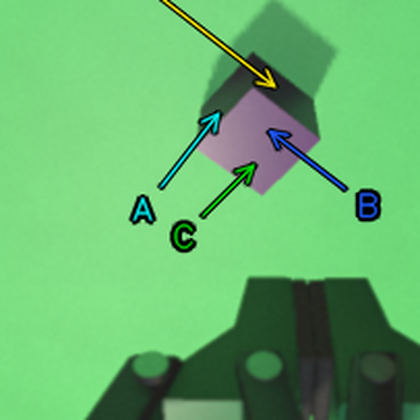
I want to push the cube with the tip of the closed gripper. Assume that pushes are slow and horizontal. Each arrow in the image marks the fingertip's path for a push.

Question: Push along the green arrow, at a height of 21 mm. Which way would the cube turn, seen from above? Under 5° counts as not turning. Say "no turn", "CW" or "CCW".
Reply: CCW
